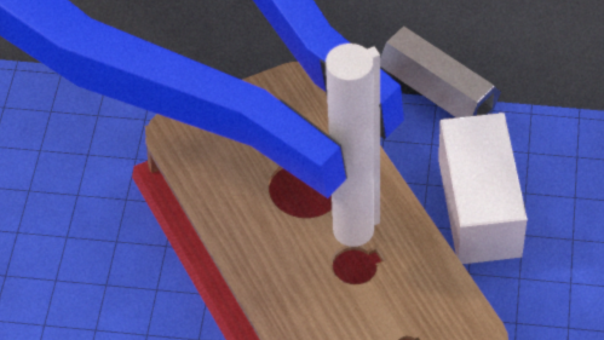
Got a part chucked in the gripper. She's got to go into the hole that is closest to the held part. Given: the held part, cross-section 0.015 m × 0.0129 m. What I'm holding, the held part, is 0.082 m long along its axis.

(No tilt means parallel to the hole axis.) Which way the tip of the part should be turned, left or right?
It should be turned to the left.
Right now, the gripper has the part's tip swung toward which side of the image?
Right
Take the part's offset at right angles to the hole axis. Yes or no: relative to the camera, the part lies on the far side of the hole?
No
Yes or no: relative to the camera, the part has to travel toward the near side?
No
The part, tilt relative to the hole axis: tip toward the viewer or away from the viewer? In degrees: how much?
away, 1°
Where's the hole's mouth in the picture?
(354, 264)
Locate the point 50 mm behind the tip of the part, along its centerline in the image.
(351, 132)
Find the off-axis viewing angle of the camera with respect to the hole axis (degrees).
33°
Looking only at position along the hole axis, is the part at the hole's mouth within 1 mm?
no
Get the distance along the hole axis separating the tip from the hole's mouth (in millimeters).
22 mm
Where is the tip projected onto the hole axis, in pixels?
(358, 227)
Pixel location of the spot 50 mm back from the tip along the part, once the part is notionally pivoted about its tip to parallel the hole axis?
(363, 132)
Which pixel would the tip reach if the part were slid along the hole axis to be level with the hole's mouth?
(349, 266)
